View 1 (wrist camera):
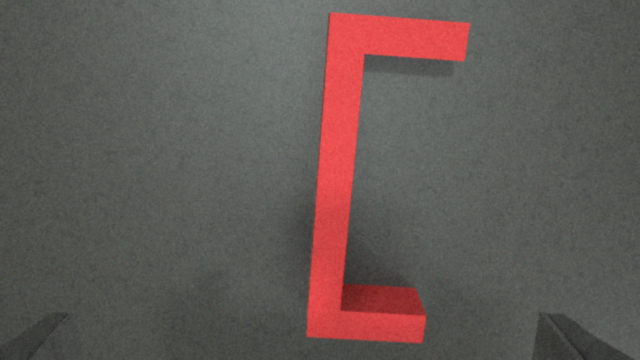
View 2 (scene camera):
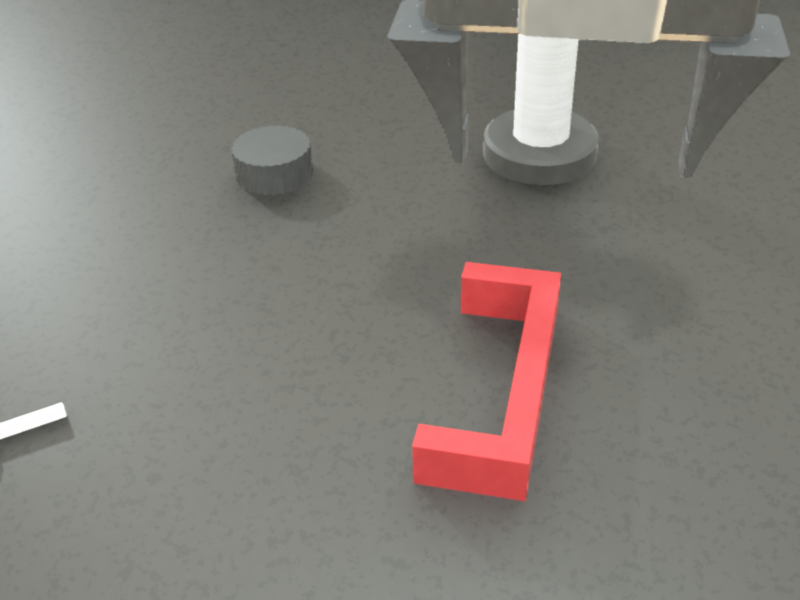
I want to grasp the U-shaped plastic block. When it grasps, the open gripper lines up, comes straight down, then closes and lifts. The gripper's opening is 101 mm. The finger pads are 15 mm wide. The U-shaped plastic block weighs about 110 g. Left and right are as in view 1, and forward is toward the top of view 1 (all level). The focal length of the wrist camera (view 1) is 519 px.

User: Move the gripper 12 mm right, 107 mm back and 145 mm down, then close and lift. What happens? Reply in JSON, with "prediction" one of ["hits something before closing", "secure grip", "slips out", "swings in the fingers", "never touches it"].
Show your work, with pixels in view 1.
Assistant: Open fingertips: [241, 356] and [425, 356]
Their height above the table: 20 mm
Way in: clear.
Between the pads: nothing. They close 7 mm to the side of it.
Answer: {"prediction": "never touches it"}

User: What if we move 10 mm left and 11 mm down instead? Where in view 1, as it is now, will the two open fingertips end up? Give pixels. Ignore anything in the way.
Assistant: [56, 314] and [473, 314]

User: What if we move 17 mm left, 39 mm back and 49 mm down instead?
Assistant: [107, 357] and [409, 357]

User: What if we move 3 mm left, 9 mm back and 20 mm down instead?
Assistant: [106, 326] and [489, 327]

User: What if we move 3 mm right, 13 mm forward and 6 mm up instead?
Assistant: [73, 302] and [566, 304]

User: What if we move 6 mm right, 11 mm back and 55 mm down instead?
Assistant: [174, 272] and [479, 273]

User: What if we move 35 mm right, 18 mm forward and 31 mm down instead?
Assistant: [253, 212] and [625, 214]

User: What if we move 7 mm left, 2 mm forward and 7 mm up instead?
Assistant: [31, 354] and [517, 354]
